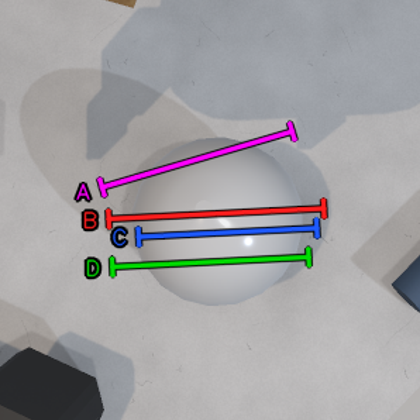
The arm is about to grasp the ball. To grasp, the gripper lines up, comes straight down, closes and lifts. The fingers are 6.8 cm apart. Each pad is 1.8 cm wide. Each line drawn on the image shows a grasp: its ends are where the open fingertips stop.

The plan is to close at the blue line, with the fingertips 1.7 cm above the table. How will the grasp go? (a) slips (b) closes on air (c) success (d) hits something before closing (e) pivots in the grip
c
